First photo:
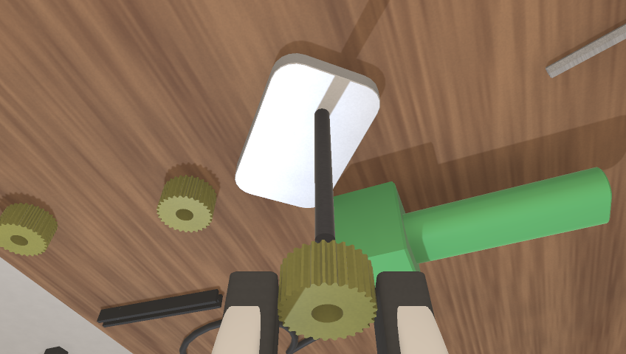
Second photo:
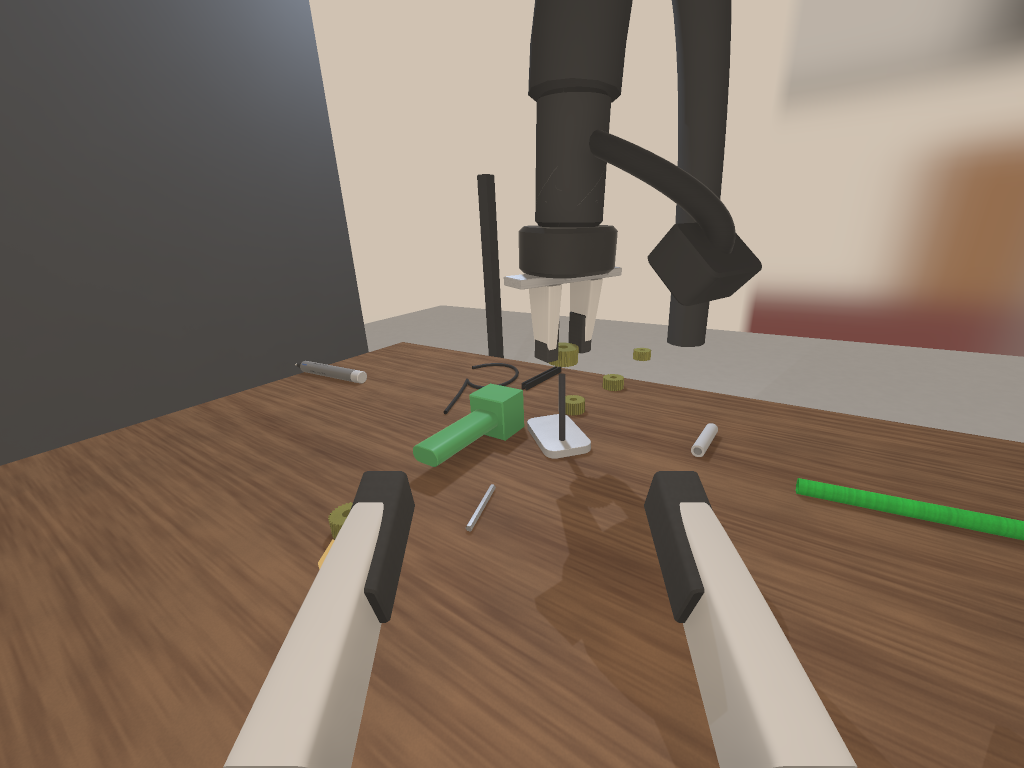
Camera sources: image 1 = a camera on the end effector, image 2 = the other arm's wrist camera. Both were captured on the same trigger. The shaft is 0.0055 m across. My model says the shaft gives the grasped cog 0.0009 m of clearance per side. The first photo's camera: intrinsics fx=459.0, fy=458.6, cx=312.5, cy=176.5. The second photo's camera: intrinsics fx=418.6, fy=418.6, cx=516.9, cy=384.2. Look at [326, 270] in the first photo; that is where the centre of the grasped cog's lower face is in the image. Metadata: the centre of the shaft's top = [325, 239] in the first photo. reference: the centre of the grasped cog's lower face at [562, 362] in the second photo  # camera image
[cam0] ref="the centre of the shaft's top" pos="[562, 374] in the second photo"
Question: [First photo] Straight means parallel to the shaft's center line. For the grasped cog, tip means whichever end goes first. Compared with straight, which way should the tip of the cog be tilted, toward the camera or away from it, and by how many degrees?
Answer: Toward the camera, 3°
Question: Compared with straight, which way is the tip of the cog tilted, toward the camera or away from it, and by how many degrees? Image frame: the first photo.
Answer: Away from the camera, 3°
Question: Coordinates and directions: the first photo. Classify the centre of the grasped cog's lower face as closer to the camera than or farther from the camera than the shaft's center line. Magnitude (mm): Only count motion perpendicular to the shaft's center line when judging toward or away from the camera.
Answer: 0.7 mm closer
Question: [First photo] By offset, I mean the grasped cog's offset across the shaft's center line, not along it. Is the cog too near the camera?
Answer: Yes
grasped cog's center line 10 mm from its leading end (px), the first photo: [327, 305]
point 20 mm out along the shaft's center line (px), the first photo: [326, 306]
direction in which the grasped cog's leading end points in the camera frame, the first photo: [0.00, -0.64, 0.77]
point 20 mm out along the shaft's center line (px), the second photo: [562, 349]
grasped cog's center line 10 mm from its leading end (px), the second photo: [563, 349]
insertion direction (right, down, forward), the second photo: [0.04, 0.93, 0.35]
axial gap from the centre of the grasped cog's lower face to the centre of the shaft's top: 10.5 mm
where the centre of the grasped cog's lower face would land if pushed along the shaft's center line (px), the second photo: [562, 374]
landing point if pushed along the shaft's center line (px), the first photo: [325, 238]
